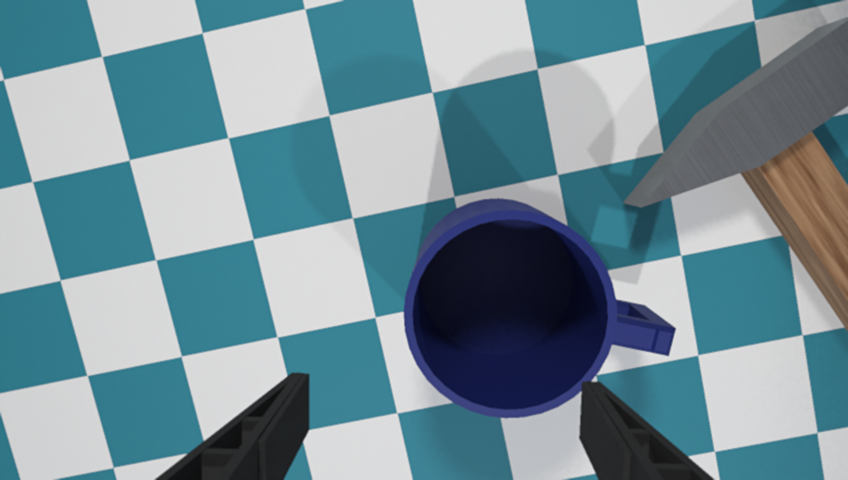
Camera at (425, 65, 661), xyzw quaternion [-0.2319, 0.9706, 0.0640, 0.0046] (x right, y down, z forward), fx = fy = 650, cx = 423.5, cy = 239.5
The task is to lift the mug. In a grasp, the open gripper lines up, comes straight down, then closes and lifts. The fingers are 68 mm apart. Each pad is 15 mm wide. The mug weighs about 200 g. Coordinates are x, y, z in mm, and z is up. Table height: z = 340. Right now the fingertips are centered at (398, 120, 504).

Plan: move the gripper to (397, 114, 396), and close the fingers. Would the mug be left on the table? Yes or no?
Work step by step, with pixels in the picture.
Open fingertips: (373, 295) and (537, 299)
Their height above the table: 56 mm
Way in: clear.
The fingers overlap it by 20 mm from their tips.
Width at the pads: 4 mm
Once gripped, the pads press on it head-on.
Weight: about 200 g
Center of mass: (513, 295), 44 mm horizontally from the middle of where it's gripped
The pads can hold that.
Answer: No
